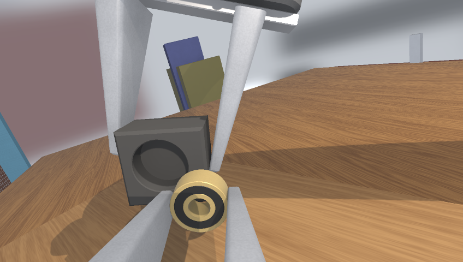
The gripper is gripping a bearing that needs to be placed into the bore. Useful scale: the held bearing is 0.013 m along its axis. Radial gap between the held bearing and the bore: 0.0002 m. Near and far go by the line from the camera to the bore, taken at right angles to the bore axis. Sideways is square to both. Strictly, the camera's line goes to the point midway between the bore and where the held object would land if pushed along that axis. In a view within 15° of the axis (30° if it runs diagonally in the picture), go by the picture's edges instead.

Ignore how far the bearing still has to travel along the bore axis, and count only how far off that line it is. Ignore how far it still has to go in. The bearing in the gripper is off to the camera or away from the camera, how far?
Away from the camera, 5.8 mm.

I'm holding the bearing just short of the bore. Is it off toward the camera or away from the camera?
It's off away from the camera.

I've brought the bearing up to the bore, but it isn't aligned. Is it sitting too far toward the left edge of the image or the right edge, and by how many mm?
The right edge, 26.0 mm
